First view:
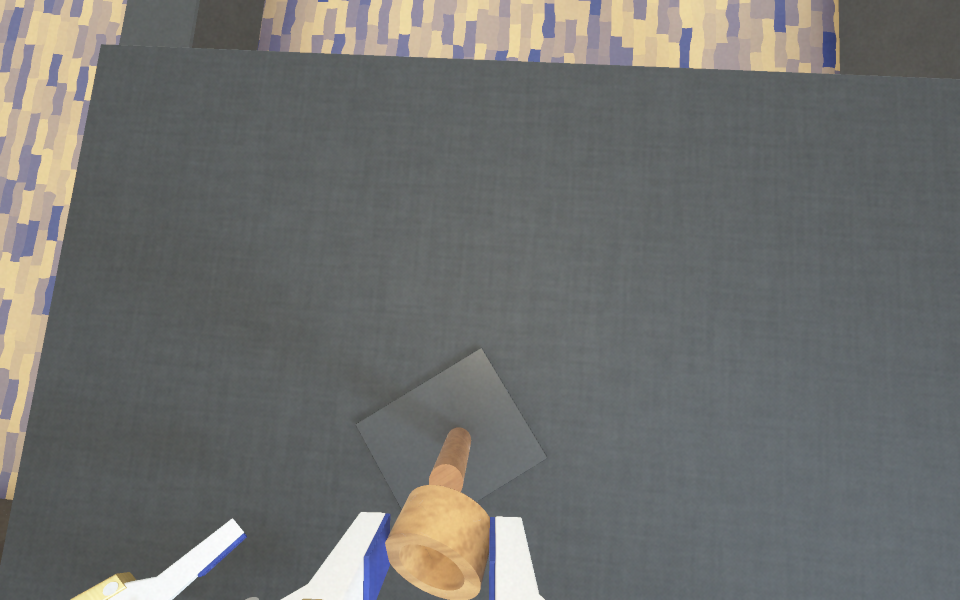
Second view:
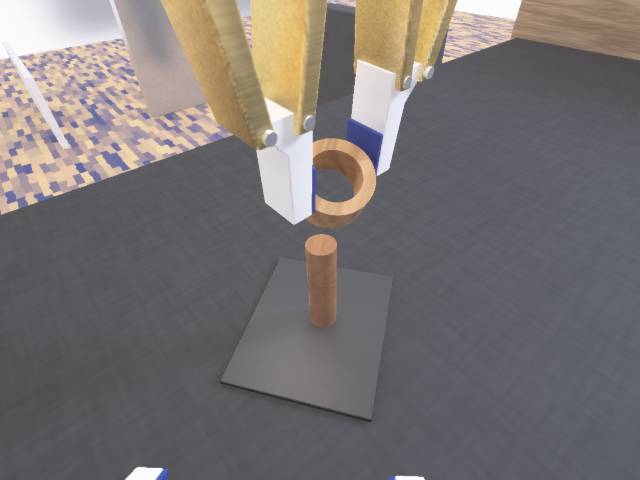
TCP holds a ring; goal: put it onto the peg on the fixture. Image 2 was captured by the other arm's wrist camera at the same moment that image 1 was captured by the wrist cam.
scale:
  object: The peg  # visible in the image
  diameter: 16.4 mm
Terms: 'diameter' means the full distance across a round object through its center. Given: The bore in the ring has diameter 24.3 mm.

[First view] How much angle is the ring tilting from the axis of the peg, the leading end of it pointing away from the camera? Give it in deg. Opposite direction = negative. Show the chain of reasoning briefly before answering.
If it were straight, the ring would be seen about 28° from end-on
It's seen about 61° from end-on
Its rear end leans 61 - 28 = 33° further from the camera, so its leading end points nearer to the camera
=> -33
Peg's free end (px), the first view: x=445, y=482
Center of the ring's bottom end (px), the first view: x=449, y=517
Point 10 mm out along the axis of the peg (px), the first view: x=442, y=492
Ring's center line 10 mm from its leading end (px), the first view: x=439, y=544
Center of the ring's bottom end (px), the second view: x=328, y=192
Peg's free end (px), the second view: x=321, y=244
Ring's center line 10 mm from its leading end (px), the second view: x=332, y=183
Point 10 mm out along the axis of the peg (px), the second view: x=320, y=229
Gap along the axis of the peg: 29.6 mm
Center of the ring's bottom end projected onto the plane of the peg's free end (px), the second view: x=328, y=239
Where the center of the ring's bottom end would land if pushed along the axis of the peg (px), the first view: x=457, y=482
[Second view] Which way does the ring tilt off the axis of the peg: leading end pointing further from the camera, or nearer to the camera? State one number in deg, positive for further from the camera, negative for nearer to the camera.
32
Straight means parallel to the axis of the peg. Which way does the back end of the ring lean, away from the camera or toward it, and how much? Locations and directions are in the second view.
Toward the camera, 32 degrees.
